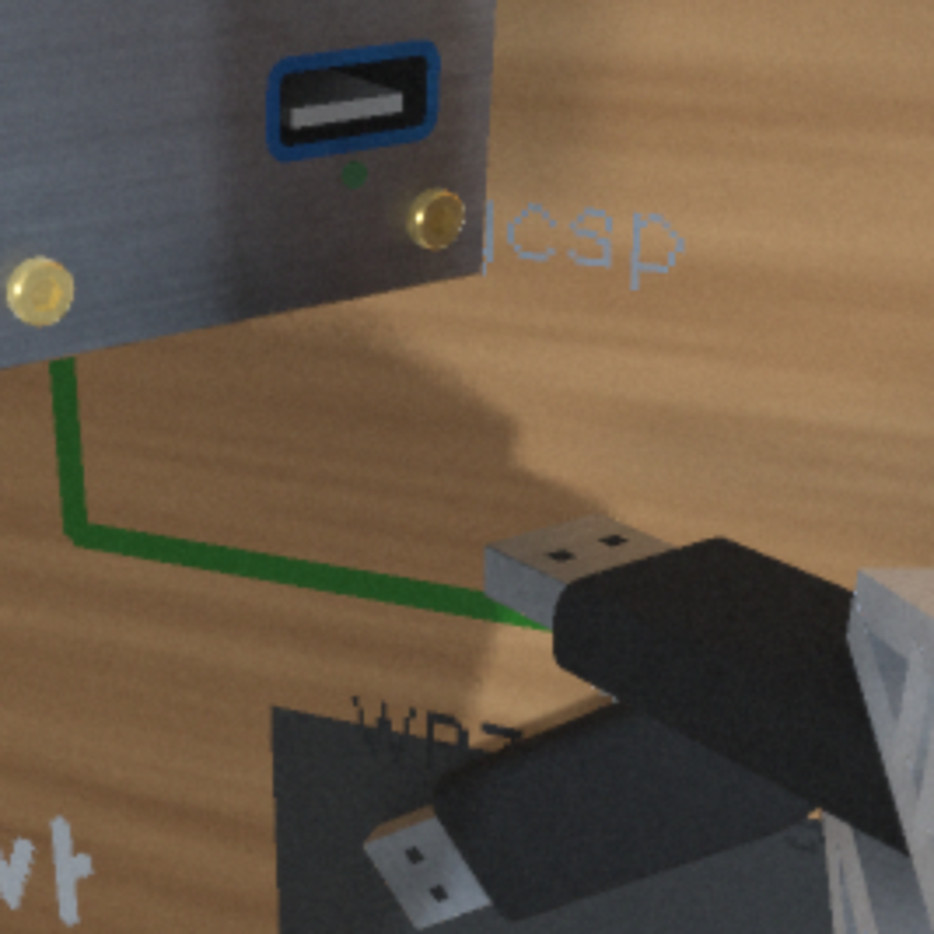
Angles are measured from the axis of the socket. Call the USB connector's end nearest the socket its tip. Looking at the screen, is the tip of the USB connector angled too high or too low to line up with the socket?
Too low
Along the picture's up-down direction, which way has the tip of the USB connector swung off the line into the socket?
Downward
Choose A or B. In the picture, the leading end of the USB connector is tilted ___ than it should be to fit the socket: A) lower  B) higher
A
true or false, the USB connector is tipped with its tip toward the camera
false
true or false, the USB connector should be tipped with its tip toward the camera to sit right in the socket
true
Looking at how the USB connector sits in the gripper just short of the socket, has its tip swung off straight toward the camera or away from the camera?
Its tip has swung 2° away from the camera.
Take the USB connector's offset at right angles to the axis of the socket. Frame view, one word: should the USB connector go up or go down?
up
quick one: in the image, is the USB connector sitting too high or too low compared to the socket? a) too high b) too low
b
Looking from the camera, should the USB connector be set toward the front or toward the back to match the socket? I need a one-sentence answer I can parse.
It should be set toward the front.
